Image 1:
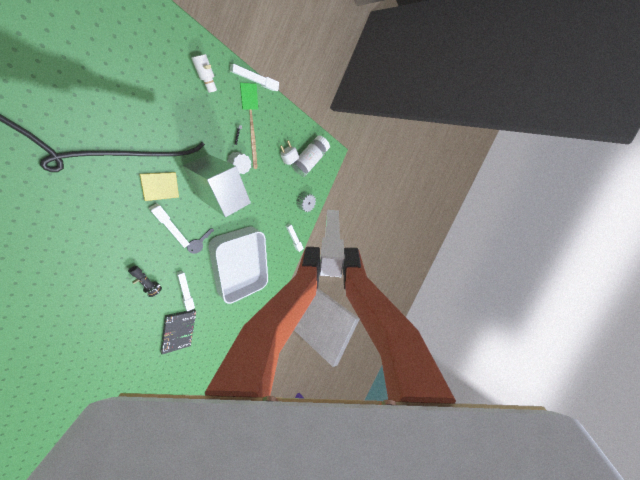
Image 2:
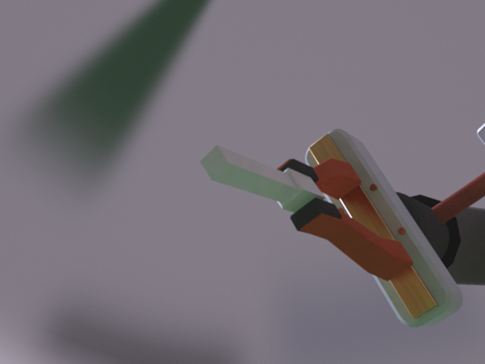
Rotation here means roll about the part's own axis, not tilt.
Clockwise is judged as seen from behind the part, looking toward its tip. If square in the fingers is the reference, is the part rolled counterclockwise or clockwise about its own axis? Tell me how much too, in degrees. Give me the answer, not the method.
6 degrees clockwise
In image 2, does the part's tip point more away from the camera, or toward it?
Toward
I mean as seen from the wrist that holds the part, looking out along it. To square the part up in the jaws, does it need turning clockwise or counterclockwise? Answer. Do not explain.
Counterclockwise
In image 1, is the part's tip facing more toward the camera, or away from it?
Away
